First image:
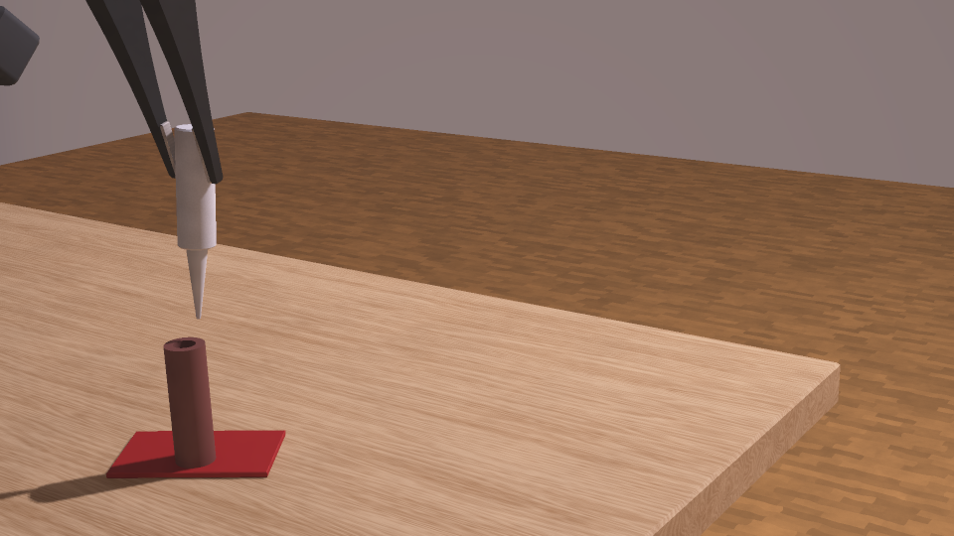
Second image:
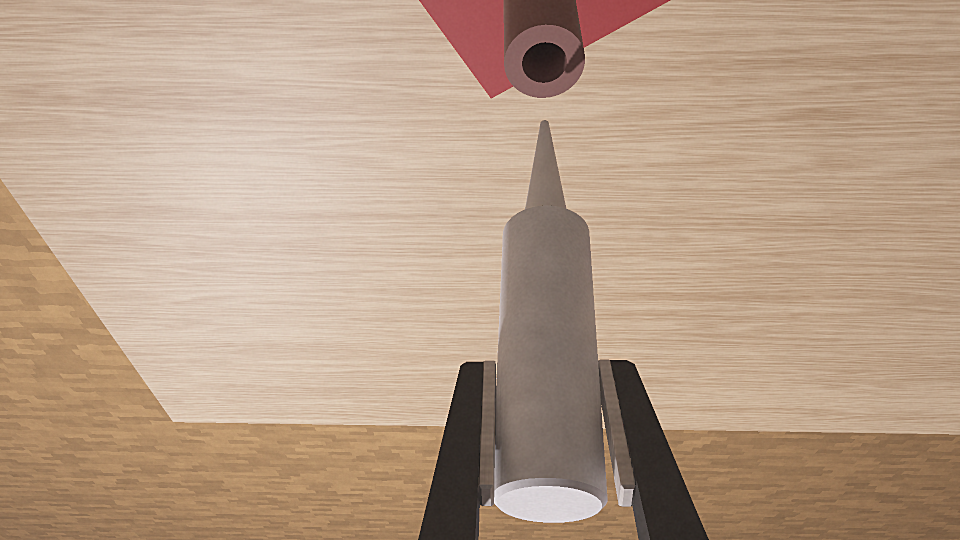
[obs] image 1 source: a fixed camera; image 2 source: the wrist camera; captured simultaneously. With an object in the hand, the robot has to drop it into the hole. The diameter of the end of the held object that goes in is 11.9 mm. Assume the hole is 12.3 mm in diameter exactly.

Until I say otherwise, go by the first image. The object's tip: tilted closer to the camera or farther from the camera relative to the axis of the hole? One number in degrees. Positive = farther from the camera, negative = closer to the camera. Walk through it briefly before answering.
If it were straight, the object would be seen about 72° from end-on
It's seen about 73° from end-on
Its rear end leans 73 - 72 = 1° farther from the camera, so its tip points closer to the camera
Answer: -1
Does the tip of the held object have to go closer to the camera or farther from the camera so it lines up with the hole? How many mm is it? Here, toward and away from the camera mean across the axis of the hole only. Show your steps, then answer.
The first image: tip at (198, 318), hole at (184, 344)
The second image: tip at (544, 123), hole at (544, 63)
Let g be the gap along the axis, d the offset away from the first image's camera, and s the offset to the right in the first image
s ≈ 8.8 mm
In the first image it looks 13.2 mm out along the axis: 0.94 g + 0.33 d = 13.2
In the second image it looks -1.4 mm across the axis (right is positive): 0.65 d - 0.76 s = -1.4
Solving: g = 11.2 mm, d = 8.1 mm
Answer: 8.1 mm closer
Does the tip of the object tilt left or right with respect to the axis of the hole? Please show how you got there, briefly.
Tip at (198, 318)
50 mm back along its center line: (196, 229)
If it were straight, that would be at (190, 229)
The difference has a component of 6.5 px right
At about 1.92 px/mm, that's 6.5 / 1.92 = 3.4 mm
Its rear end leans asin(3.4 / 50) = 4° that way, so its tip points left
Answer: left
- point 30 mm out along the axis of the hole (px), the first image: (179, 291)
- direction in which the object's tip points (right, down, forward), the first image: [-0.04, 0.96, 0.27]
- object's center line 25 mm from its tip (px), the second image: (545, 186)
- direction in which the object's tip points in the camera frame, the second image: [0.05, -0.78, 0.62]
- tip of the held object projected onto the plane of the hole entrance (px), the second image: (542, 100)
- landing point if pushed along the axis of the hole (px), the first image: (200, 337)
